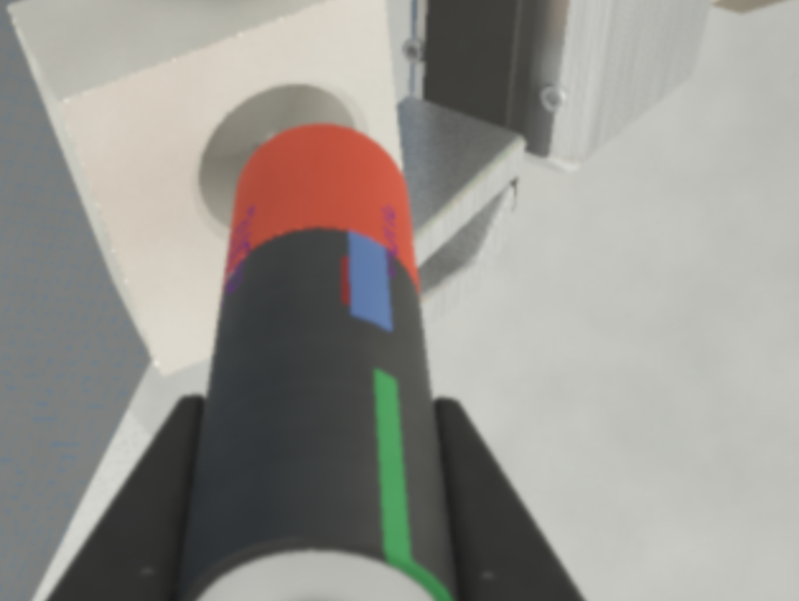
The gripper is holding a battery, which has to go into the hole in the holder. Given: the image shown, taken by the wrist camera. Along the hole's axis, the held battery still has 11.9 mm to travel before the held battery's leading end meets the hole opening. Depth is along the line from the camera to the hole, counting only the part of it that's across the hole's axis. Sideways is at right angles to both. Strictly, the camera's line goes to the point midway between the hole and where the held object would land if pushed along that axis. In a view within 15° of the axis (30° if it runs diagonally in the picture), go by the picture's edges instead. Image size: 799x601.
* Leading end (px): (321, 204)
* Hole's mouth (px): (283, 168)
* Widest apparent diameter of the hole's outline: 174 px
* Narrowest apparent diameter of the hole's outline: 135 px
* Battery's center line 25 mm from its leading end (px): (320, 314)
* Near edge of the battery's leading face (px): (279, 132)
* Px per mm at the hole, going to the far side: 6.0
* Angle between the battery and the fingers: 0°
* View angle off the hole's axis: 40°
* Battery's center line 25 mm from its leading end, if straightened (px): (416, 332)
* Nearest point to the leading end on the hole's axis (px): (321, 220)
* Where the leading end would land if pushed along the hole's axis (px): (283, 153)

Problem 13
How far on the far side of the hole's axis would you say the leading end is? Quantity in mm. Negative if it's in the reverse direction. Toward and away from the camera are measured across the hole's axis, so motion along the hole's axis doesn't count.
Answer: -2

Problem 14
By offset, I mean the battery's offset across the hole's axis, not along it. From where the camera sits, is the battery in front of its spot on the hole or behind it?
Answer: in front

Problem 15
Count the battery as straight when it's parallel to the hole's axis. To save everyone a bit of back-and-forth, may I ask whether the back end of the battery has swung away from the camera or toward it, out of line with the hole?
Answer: Toward

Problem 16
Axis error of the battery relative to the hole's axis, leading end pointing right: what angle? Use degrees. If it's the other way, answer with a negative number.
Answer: 16

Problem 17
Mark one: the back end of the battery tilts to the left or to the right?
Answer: left
